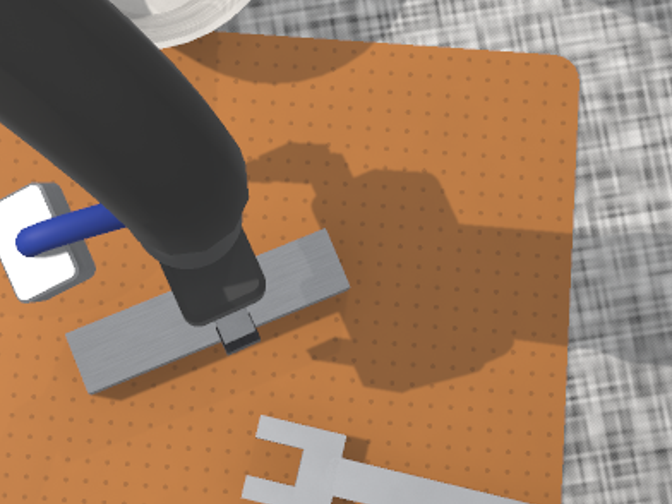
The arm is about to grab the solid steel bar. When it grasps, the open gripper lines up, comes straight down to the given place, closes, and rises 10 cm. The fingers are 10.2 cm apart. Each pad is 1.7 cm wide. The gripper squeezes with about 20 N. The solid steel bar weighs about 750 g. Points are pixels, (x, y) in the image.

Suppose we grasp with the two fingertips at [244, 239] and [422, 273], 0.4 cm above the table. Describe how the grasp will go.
It slips out as the fingers close.
